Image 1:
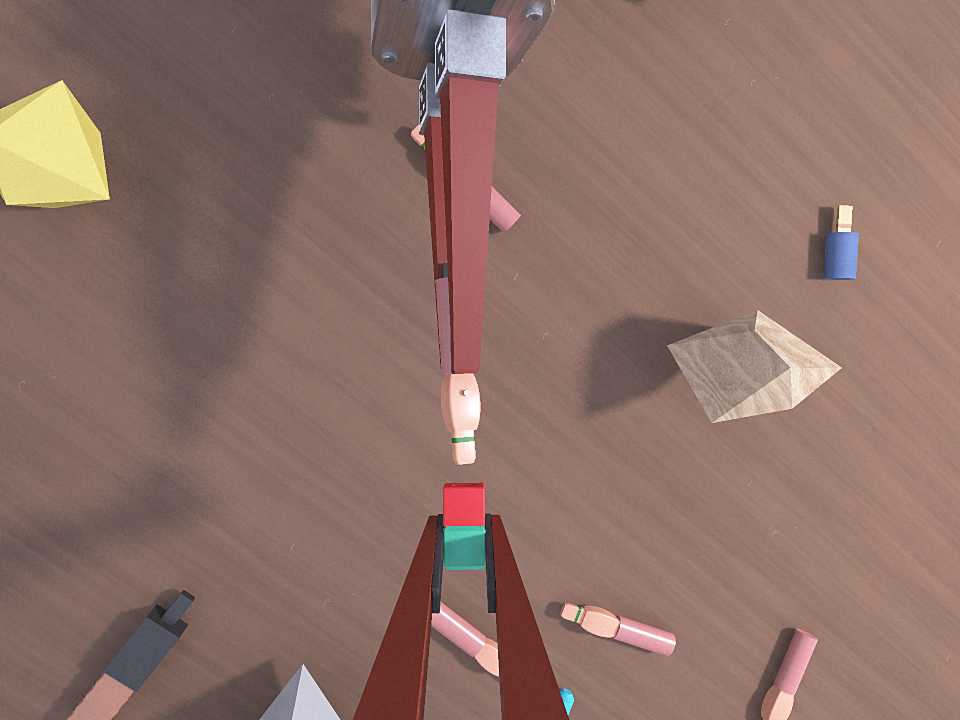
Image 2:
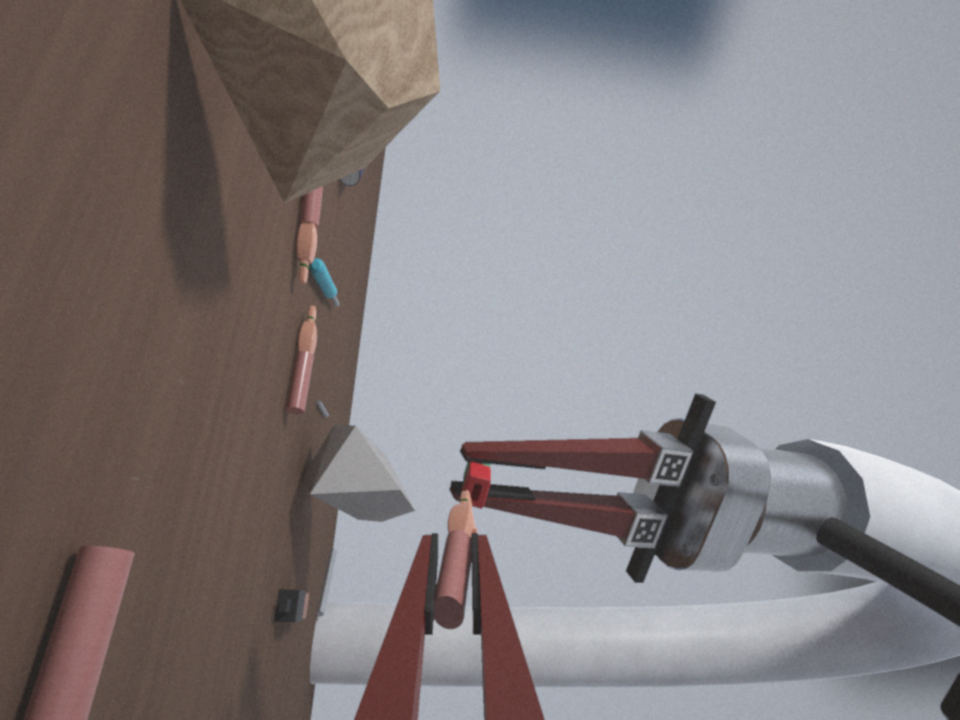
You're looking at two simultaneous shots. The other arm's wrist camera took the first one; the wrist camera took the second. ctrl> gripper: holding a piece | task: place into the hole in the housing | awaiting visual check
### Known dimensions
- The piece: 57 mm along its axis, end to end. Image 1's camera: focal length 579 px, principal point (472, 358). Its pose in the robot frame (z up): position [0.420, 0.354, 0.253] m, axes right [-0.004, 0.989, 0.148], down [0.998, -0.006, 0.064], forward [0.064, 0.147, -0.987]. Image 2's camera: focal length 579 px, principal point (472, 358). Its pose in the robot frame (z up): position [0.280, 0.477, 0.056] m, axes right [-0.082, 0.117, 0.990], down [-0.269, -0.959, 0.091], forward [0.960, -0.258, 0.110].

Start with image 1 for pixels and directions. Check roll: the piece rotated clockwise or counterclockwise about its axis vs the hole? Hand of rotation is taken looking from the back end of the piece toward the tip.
Counterclockwise
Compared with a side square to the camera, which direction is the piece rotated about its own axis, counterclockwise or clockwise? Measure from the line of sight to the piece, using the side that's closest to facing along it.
Counterclockwise
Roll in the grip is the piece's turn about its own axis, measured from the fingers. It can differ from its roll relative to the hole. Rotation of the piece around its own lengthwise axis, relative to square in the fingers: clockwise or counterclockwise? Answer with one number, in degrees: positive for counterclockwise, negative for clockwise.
+11
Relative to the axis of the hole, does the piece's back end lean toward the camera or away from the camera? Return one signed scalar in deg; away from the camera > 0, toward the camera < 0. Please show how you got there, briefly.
If it were straight, the piece would be seen about 82° from end-on
It's seen about 85° from end-on
Its back end leans 85 - 82 = 3° away from the camera, so its tip points toward the camera
Answer: +3
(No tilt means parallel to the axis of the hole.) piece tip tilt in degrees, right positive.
3
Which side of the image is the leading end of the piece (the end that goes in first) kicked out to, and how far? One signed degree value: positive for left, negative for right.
-3°
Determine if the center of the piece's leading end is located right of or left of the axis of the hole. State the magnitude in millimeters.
Right, 0.3 mm
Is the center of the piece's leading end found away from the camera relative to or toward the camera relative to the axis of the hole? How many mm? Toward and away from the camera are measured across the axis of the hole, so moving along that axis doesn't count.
Away, 3.3 mm
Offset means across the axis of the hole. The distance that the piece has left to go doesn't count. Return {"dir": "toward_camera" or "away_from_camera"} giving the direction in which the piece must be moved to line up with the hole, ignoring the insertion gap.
{"dir": "toward_camera"}
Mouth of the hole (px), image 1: (463, 485)
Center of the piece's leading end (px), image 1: (464, 463)
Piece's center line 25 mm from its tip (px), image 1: (459, 381)
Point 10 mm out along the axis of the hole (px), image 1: (463, 451)
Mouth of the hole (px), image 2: (476, 492)
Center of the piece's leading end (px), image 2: (467, 497)
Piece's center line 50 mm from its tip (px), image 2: (450, 595)
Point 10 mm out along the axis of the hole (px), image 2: (476, 506)
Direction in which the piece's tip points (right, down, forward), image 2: [0.08, -0.30, 0.95]
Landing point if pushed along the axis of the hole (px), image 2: (467, 489)
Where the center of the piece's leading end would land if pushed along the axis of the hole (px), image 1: (465, 483)
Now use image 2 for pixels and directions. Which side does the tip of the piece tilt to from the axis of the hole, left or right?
Right
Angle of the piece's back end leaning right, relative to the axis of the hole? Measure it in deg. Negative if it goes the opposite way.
-4
